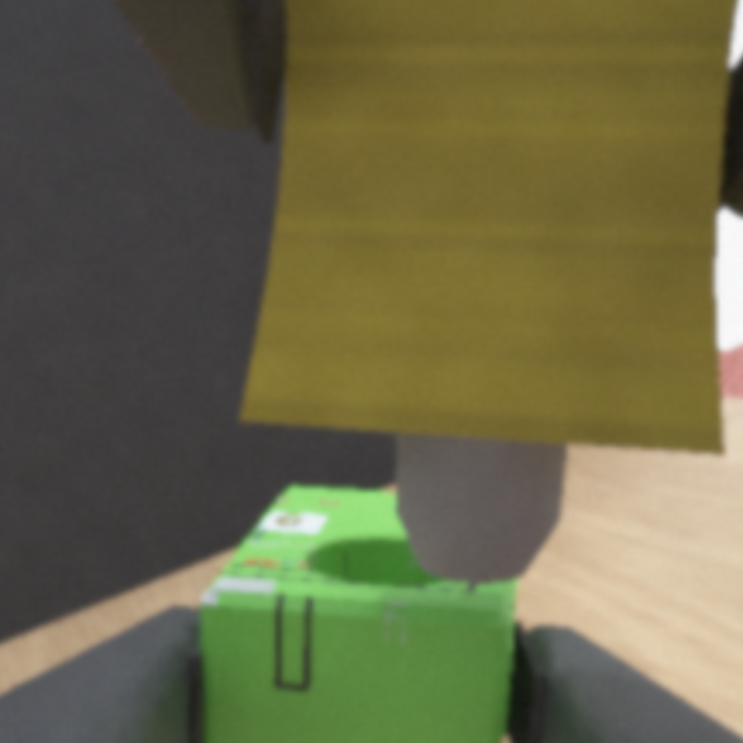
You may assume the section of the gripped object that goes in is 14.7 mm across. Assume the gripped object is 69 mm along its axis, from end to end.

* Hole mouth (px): [388, 559]
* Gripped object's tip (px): [473, 565]
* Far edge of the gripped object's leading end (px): [472, 548]
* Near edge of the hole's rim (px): [384, 585]
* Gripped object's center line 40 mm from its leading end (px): [507, 90]
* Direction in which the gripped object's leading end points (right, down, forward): [-0.01, 0.93, 0.38]
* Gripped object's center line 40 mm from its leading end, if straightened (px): [505, 90]
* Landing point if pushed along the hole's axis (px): [470, 601]
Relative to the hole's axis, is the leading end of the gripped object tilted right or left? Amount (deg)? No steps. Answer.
0°
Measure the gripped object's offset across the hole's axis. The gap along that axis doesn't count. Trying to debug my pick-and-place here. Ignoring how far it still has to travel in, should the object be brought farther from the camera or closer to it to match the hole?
Farther
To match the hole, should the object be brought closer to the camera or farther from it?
Farther
